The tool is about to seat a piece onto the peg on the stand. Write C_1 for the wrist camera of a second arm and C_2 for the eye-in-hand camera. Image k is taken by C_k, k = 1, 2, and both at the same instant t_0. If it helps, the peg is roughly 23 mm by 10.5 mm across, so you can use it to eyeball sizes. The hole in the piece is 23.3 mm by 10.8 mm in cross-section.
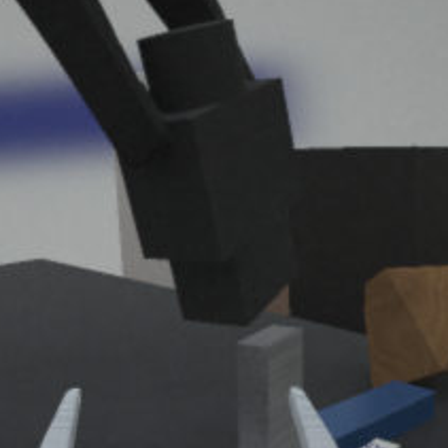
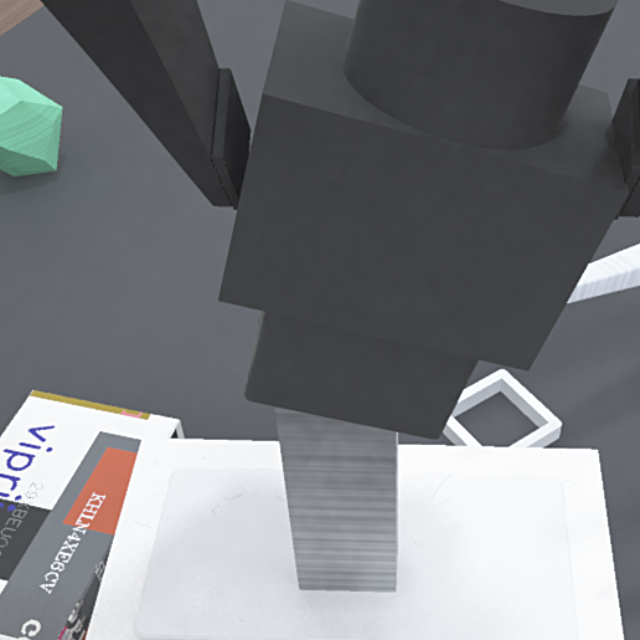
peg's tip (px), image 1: (270,335)
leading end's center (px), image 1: (242,295)
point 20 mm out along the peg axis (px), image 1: (268,270)
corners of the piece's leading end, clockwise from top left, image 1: (180,320), (238,269), (299,273), (247,328)
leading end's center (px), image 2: (348,374)
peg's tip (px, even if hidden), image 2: (337,387)
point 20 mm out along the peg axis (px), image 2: (332,312)
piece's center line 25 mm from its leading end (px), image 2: (385,273)
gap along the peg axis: 12.2 mm
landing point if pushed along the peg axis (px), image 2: (350,418)
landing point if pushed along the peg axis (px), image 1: (243,335)

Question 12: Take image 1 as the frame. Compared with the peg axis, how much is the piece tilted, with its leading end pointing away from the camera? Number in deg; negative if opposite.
14

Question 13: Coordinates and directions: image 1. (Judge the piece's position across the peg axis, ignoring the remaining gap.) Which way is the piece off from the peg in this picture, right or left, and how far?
Left, 8.1 mm

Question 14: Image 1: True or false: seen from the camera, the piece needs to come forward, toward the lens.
True

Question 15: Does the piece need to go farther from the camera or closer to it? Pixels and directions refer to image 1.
Closer to the camera, by 1.0 mm.

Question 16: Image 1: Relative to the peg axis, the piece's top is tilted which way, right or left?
left

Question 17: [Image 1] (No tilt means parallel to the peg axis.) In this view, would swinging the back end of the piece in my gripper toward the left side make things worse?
Yes
